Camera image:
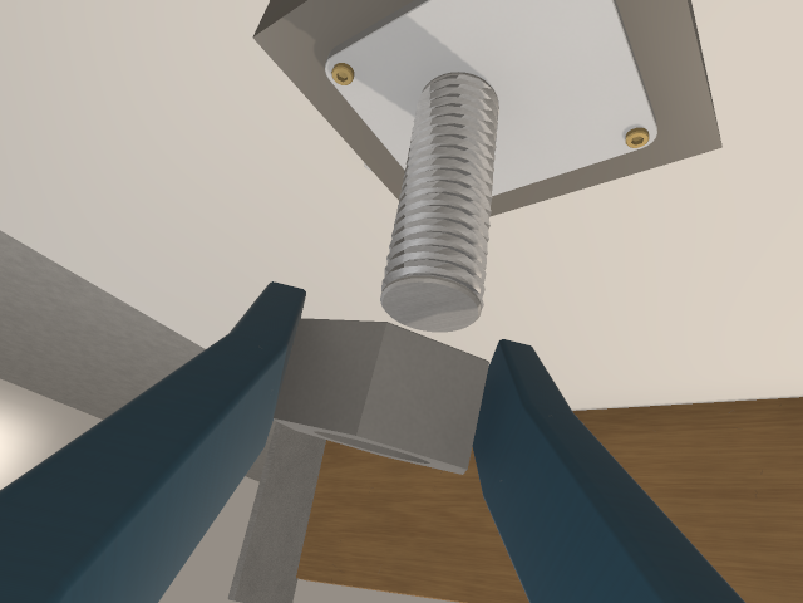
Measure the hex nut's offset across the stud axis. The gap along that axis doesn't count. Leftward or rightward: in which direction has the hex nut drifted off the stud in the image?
Leftward
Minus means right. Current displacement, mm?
5.8 mm
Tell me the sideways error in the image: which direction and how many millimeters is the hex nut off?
Left, 5.8 mm
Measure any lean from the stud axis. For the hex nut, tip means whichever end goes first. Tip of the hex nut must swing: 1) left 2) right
1
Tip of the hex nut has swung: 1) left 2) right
2
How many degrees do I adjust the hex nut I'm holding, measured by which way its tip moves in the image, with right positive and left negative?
-5.3°
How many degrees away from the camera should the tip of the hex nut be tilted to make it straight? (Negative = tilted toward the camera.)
11.9°
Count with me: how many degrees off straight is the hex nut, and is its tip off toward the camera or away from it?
11.9 degrees, toward the camera.
